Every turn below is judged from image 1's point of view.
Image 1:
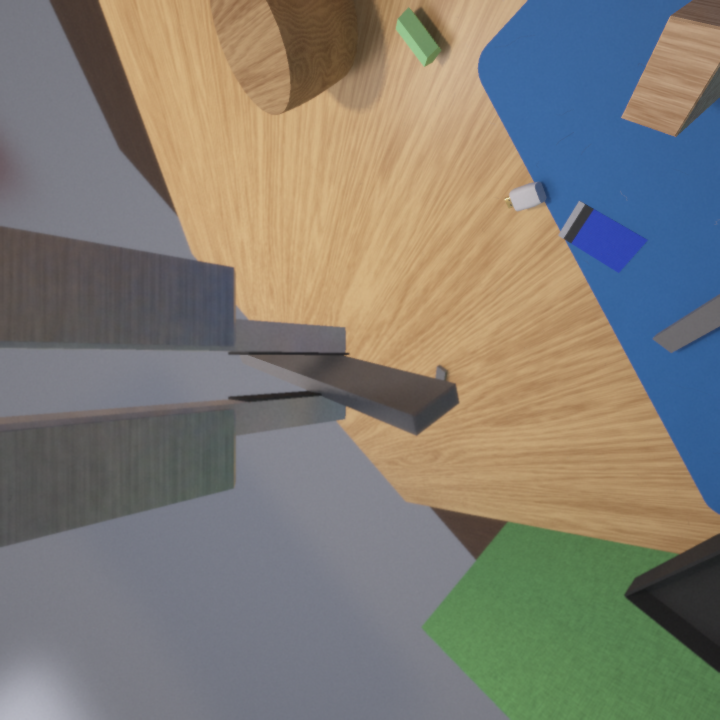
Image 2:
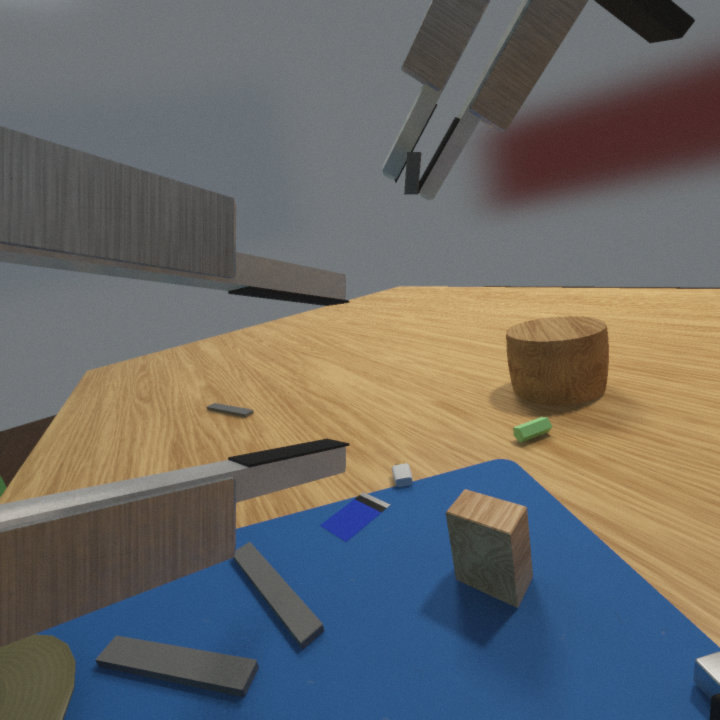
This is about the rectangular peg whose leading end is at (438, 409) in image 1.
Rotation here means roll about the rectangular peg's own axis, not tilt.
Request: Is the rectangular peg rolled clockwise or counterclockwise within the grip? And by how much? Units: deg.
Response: Counterclockwise, 25°

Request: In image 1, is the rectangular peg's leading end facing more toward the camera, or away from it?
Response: Toward

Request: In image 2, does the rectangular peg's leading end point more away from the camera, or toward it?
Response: Toward

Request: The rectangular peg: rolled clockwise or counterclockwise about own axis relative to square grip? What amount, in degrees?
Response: Counterclockwise, 25°
